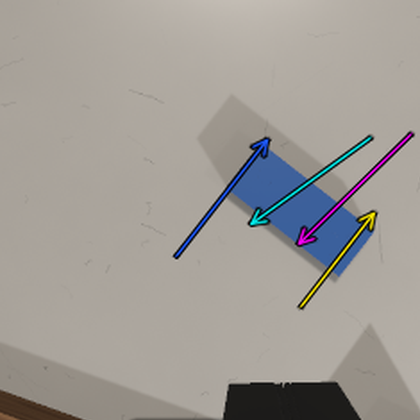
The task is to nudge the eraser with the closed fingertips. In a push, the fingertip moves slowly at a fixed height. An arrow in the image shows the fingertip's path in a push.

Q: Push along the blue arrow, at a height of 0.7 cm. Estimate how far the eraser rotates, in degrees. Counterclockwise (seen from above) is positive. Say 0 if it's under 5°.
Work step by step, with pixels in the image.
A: The push goes from (176, 256) to (267, 140).
In the image, it goes mostly up.
The center of mass is at (298, 208).
The push's line passes left of the center of mass.
Pushing up, left of the center of mass, turns it clockwise.
Answer: -50
